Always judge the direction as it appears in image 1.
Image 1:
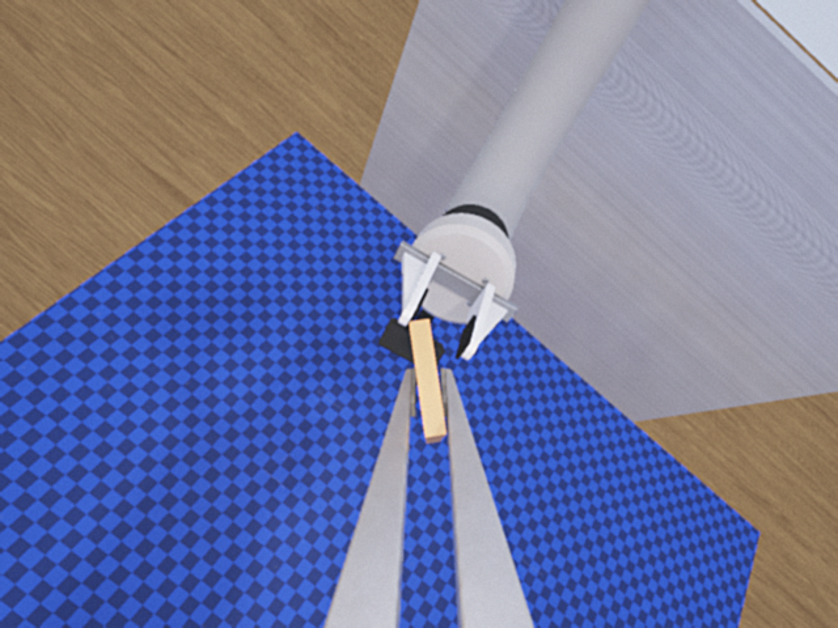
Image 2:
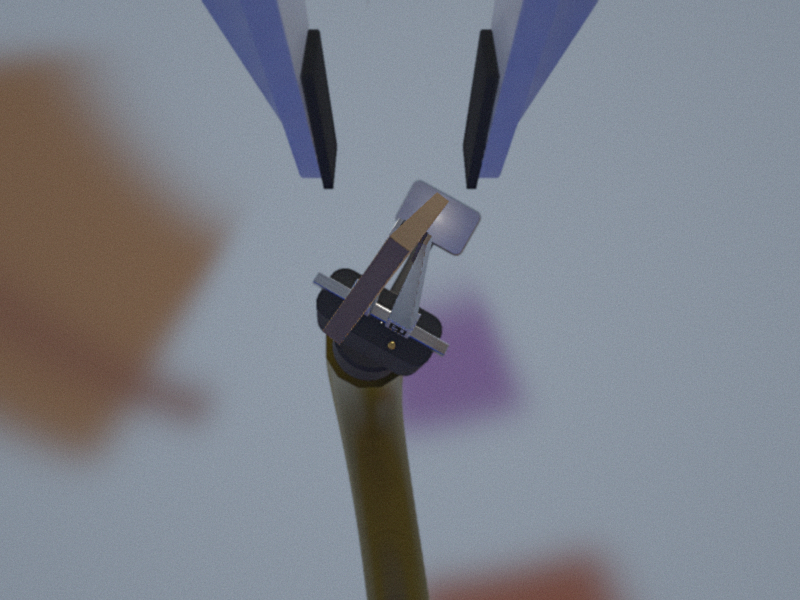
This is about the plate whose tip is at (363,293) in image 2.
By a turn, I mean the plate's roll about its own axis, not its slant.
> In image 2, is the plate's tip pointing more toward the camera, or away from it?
toward
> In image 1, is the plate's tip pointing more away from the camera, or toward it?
away
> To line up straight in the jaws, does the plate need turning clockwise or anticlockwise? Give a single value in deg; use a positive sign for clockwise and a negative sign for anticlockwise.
8.4
